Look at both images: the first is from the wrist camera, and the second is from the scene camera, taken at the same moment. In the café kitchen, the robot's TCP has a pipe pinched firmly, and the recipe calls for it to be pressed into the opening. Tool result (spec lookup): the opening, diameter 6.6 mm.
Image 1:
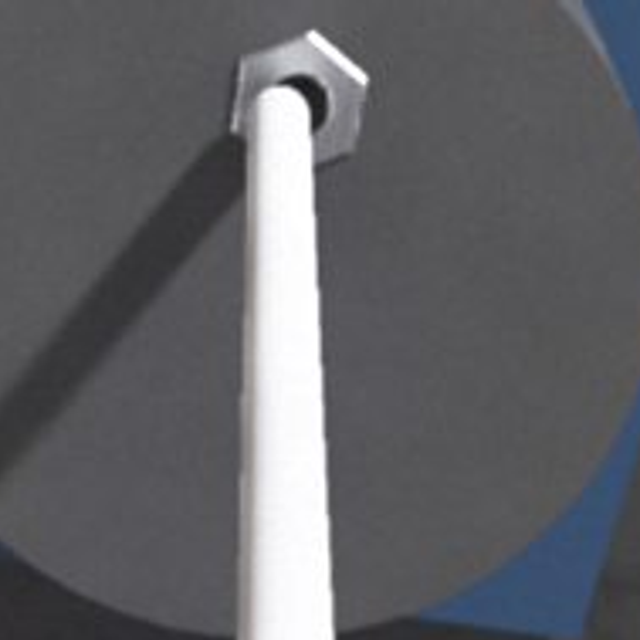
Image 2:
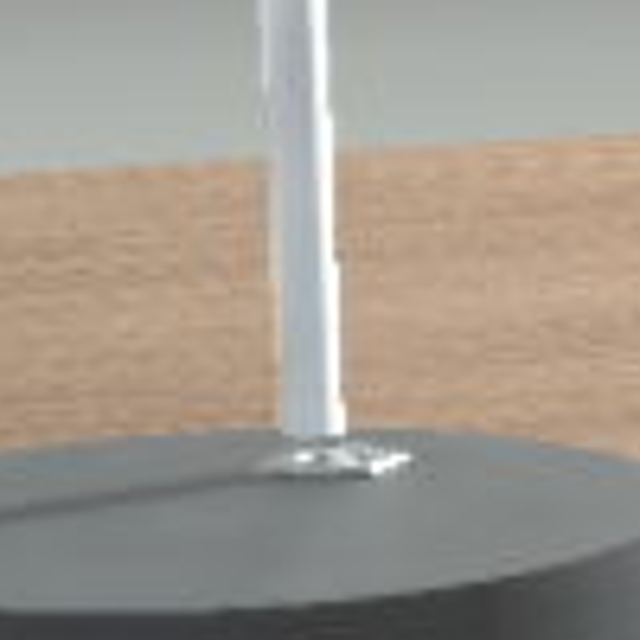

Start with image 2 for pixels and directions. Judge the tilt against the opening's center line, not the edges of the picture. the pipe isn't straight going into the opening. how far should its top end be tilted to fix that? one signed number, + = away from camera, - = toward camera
+2°

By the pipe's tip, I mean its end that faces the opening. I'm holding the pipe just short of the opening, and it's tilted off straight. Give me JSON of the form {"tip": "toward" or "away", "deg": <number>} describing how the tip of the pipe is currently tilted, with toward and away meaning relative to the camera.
{"tip": "away", "deg": 2}

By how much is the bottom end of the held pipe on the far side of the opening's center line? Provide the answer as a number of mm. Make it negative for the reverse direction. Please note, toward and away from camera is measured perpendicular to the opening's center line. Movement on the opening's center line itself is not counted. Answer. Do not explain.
0.5

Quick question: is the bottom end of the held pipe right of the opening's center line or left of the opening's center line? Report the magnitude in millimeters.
Left, 2.1 mm

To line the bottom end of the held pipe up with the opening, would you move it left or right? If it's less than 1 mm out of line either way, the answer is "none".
Right
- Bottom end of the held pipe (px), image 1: (278, 117)
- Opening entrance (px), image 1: (298, 107)
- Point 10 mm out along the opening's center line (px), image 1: (298, 140)
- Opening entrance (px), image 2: (333, 457)
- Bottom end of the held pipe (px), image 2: (311, 430)
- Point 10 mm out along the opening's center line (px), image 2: (328, 357)
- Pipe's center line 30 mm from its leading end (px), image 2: (297, 128)
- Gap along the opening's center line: 2.7 mm
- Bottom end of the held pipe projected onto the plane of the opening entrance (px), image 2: (312, 457)
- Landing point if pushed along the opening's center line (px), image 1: (278, 109)
